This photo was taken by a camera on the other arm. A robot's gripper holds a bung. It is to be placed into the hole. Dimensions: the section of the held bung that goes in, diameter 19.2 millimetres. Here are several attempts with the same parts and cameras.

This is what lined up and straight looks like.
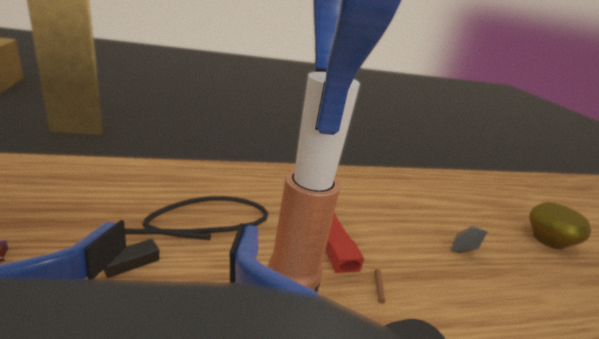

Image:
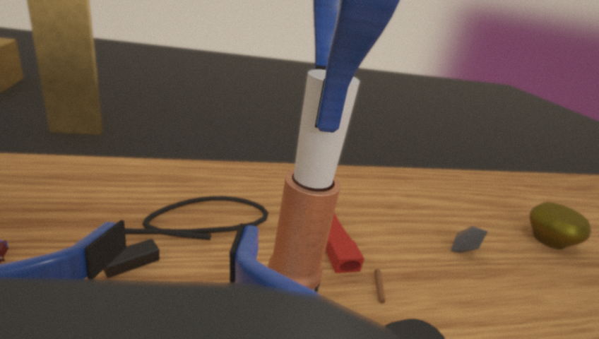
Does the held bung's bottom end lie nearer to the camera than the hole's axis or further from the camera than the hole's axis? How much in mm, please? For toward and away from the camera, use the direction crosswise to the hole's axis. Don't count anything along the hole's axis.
0.1 mm nearer

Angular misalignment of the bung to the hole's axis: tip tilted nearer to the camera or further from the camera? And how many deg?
0°

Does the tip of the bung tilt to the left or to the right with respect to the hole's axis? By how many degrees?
0°

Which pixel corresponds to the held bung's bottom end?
(313, 178)

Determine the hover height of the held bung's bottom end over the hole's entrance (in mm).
1.1

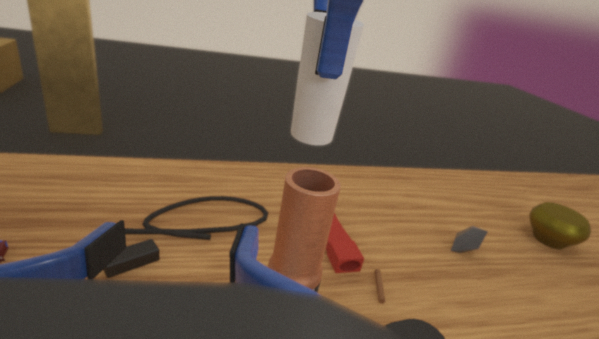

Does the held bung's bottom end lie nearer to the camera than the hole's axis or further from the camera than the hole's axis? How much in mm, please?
2.2 mm nearer

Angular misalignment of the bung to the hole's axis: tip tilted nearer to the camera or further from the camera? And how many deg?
4° further

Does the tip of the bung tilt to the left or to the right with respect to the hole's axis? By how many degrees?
1° left

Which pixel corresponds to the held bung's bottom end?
(311, 134)

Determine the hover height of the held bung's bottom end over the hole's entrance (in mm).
22.2

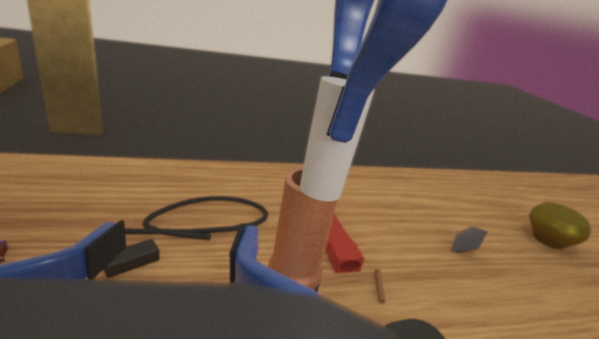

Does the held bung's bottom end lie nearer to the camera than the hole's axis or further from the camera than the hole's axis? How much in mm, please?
9.9 mm nearer

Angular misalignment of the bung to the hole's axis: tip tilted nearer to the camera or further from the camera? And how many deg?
5° nearer

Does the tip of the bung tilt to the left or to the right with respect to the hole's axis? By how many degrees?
2° left

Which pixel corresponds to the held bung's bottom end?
(320, 190)

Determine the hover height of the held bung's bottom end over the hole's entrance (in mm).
1.0
